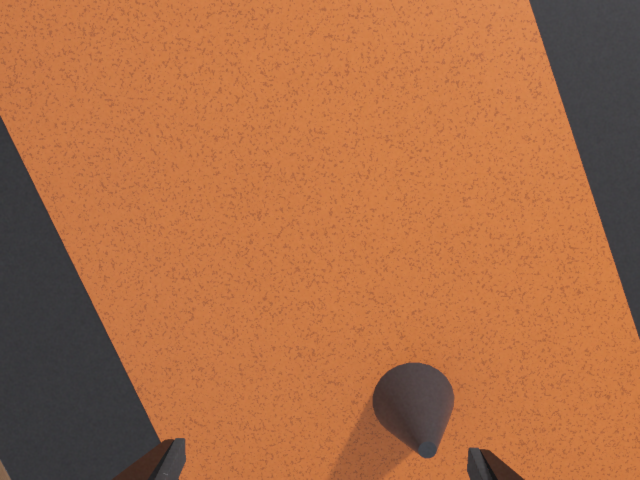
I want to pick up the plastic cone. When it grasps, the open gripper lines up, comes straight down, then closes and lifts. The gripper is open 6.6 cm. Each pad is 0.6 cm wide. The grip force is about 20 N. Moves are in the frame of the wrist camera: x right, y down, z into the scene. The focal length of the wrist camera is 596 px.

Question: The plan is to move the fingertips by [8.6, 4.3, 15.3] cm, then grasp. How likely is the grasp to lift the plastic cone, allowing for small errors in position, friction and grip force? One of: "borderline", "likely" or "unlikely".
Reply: unlikely

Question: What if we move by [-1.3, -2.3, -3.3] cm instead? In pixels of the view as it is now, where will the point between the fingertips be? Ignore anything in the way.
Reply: [256, 393]

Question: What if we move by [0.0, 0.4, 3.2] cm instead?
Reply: [324, 426]
